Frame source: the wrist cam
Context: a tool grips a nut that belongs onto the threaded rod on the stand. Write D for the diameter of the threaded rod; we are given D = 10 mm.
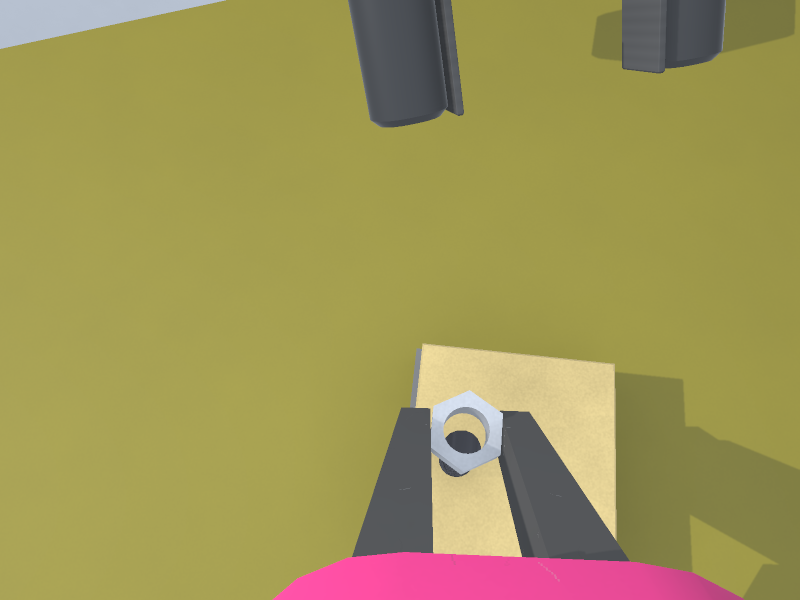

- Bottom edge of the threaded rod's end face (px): (462, 469)
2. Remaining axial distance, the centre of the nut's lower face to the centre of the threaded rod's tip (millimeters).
Unclear from nearly end-on: roughly 1 to 17 mm. A look from the side would settle it.
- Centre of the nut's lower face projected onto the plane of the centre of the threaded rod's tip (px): (462, 437)
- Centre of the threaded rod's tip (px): (461, 449)
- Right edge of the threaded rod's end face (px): (481, 449)
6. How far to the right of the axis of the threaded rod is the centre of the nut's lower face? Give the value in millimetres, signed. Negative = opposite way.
0.2
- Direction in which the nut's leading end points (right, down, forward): [0.03, 0.35, 0.94]
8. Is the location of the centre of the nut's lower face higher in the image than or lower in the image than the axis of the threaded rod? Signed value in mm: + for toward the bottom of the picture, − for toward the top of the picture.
-2.9
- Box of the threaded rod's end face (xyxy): [442, 430, 481, 469]
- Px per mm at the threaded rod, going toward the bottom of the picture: 4.1
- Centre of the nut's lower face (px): (463, 435)
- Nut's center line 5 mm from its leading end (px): (465, 432)
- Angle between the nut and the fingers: 32°
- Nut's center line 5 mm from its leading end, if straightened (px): (465, 432)
